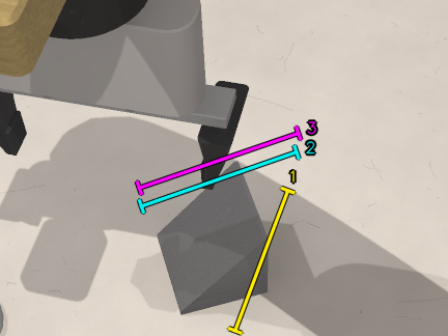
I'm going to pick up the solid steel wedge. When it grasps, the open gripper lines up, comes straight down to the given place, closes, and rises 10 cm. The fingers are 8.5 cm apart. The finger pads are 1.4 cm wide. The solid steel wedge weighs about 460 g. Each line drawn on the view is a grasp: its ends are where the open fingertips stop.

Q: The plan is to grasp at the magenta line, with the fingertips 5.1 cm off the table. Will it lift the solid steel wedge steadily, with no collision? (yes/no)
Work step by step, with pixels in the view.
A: Open fingertips: (139, 187) and (298, 133)
Way in: clear.
Between the pads: nothing. They close 0.3 cm short of it.
Answer: no
